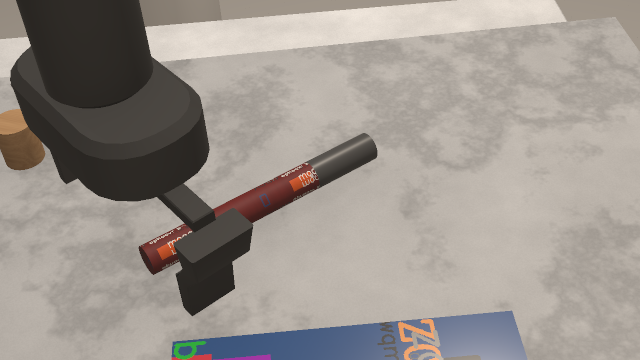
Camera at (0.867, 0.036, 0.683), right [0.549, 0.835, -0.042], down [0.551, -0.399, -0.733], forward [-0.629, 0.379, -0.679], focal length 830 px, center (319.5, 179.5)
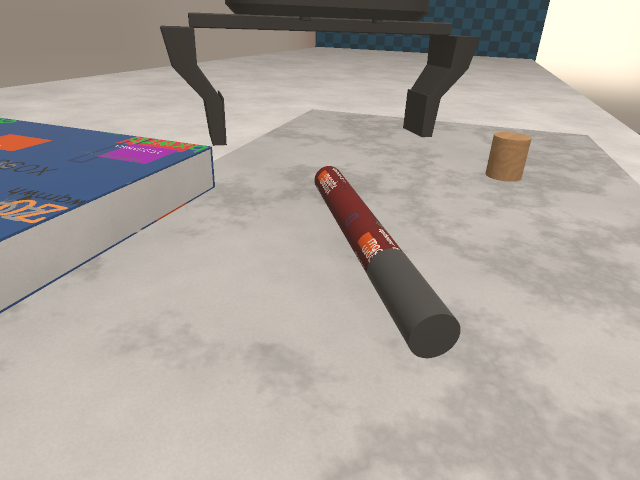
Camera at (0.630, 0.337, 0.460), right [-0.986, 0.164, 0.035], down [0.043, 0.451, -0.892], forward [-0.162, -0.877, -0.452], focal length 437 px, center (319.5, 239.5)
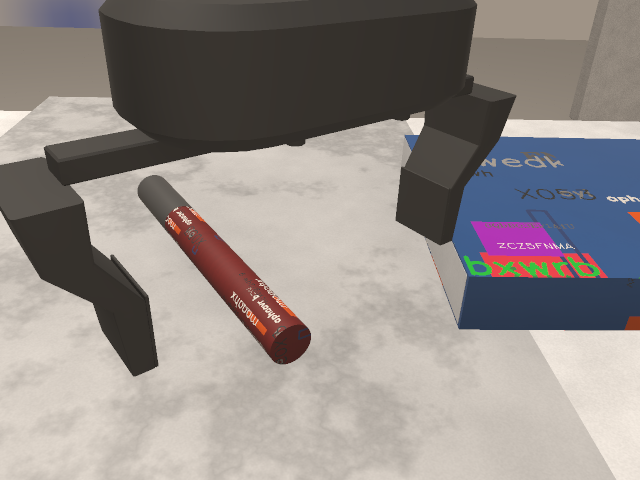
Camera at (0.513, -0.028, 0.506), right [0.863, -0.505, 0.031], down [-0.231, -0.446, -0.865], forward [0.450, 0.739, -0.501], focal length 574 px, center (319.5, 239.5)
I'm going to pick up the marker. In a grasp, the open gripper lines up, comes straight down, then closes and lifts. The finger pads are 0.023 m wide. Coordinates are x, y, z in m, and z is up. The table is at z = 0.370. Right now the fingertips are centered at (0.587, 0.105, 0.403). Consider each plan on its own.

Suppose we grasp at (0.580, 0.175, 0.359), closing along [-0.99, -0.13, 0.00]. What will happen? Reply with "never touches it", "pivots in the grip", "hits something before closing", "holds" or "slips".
hits something before closing

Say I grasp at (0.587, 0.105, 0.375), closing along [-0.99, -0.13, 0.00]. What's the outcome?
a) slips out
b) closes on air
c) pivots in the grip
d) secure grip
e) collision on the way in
d

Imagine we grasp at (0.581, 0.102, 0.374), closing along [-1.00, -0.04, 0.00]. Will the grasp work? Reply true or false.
true

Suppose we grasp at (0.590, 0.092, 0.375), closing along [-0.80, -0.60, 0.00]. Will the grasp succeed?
No

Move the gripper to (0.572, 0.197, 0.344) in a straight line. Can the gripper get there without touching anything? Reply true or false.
false

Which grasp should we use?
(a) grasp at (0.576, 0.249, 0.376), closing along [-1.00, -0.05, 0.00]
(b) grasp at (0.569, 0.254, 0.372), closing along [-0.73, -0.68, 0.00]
(a)

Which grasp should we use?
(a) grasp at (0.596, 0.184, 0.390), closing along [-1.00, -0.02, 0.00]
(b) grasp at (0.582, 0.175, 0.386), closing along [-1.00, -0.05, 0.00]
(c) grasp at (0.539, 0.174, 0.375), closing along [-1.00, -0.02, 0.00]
(c)

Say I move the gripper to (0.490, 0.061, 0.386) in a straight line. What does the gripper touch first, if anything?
The wooden cylinder

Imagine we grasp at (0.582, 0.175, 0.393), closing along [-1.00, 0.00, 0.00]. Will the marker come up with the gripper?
No.
